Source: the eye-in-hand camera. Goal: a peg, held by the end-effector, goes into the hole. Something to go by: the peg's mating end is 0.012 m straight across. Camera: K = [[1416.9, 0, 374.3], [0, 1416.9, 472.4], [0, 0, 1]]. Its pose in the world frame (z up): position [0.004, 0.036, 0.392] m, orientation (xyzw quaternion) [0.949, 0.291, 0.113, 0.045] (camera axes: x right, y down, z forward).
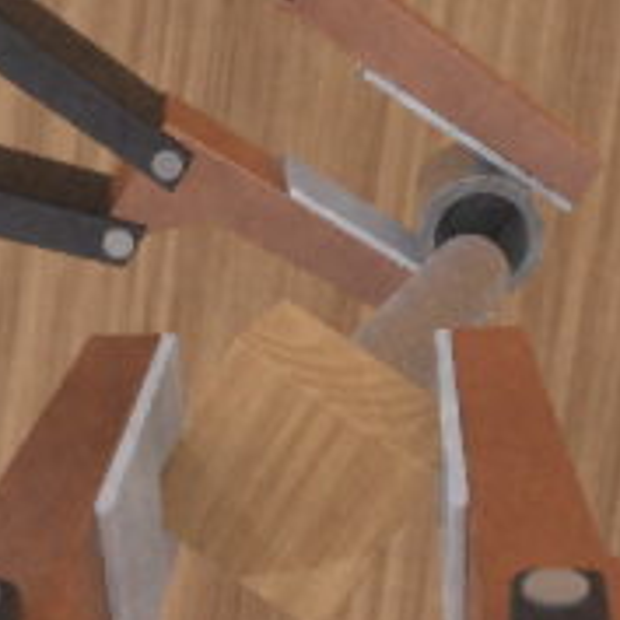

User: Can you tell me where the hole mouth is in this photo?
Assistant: (481, 239)

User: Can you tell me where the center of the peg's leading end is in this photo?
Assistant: (470, 274)

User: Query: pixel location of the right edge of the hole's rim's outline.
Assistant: (528, 229)

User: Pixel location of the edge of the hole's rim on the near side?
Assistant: (472, 193)

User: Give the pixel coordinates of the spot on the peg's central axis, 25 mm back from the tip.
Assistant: (428, 322)

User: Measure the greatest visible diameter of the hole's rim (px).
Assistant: 96

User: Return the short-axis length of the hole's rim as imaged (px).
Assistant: 92

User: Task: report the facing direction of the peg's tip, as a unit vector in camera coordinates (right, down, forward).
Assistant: [0.28, -0.38, 0.88]

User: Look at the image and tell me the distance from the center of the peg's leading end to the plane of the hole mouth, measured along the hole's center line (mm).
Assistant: 19.2

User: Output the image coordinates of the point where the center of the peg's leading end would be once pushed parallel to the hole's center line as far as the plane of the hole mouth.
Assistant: (464, 239)

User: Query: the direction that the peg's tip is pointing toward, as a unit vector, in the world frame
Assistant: [0.23, 0.46, -0.86]

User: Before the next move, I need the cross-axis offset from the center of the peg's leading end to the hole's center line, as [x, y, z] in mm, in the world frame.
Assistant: [2.3, 1.6, 0.6]

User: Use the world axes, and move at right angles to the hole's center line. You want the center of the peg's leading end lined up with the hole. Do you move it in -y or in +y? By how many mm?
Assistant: 1.6 mm +y

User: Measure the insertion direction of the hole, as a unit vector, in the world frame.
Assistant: [0.00, 0.33, -0.94]

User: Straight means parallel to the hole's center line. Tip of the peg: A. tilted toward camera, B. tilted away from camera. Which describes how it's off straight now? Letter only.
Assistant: B

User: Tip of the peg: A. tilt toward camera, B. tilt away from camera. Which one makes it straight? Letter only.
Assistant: A

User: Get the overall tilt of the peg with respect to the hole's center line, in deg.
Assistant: 16
